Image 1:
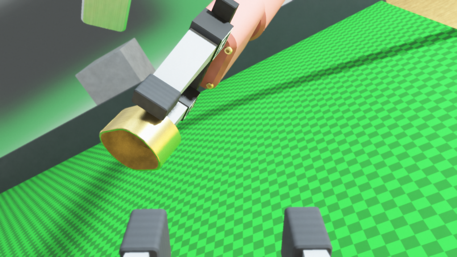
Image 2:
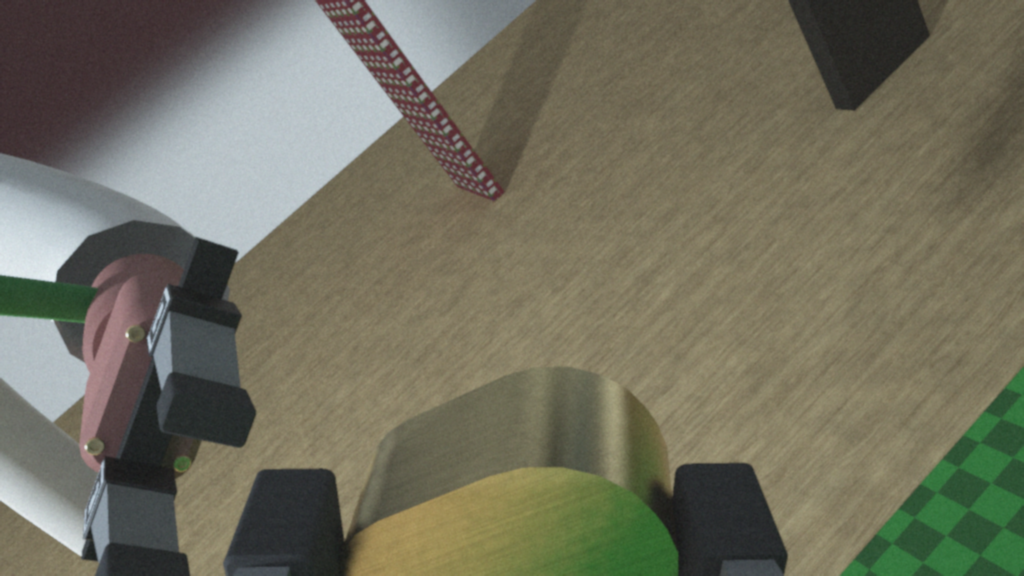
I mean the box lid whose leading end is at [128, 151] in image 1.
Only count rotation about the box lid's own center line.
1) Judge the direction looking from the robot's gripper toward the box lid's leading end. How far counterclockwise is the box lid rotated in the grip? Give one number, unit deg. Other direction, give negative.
+32
